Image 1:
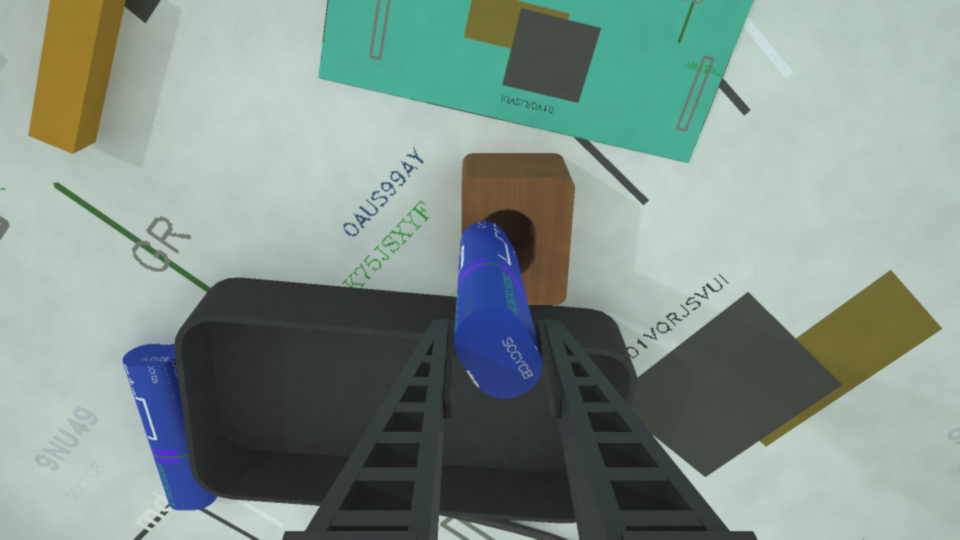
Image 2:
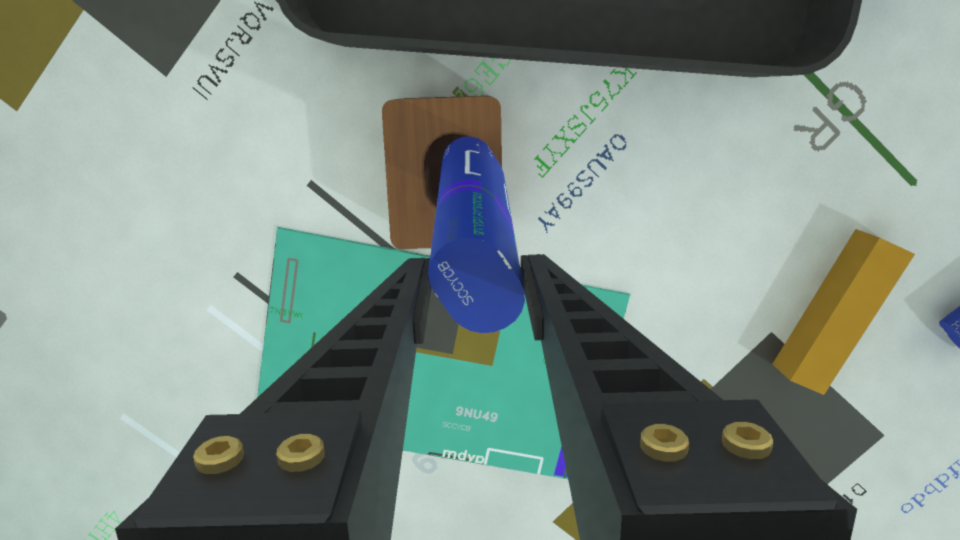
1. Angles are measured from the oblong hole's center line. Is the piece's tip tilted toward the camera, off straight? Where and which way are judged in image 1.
No.

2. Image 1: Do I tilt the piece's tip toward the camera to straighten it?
Yes.

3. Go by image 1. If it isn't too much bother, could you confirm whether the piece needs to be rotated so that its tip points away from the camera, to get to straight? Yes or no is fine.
No

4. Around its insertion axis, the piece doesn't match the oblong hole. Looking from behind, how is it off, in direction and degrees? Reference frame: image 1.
Counter-clockwise by 30°

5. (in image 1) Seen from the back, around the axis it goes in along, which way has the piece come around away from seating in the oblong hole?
Counterclockwise

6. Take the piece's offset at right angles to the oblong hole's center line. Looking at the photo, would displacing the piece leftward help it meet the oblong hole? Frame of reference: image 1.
No

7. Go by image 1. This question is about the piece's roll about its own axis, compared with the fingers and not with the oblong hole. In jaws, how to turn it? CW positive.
+30°

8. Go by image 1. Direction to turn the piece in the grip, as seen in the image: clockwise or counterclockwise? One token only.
clockwise

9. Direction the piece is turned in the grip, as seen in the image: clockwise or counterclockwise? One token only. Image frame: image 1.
counterclockwise

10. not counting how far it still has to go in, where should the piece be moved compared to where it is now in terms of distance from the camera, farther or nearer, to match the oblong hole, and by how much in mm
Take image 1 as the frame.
nearer, 1 mm

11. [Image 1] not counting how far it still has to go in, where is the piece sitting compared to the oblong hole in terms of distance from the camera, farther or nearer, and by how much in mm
farther, 1 mm

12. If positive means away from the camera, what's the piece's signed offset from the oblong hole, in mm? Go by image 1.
+1 mm
